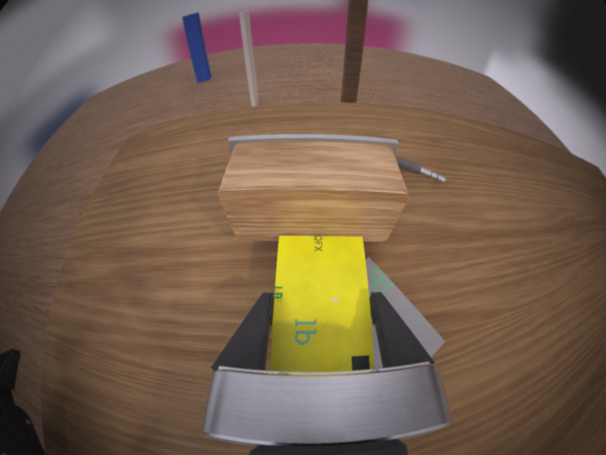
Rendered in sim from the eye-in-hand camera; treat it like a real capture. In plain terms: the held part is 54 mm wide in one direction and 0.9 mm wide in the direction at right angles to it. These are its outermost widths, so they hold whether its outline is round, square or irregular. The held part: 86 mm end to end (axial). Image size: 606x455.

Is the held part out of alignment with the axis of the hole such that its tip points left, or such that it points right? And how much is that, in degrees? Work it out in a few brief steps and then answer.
Tip at (321, 236)
50 mm back along its center line: (322, 313)
If it were straight, that would be at (322, 313)
The difference has a component of 0.1 px right
At about 1.82 px/mm, that's 0.1 / 1.82 = 0.1 mm
Its back end leans asin(0.1 / 50) = 0° that way
Answer: 0 degrees
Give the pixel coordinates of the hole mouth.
(321, 233)
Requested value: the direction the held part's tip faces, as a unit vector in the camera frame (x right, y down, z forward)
[0.01, -0.85, 0.53]
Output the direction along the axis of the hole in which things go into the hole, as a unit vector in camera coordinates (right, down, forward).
[0.01, -0.85, 0.53]
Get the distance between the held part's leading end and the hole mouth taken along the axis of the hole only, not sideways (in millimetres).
2.0
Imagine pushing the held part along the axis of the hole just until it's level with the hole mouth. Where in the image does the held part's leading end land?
(321, 233)
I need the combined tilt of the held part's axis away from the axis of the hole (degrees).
0
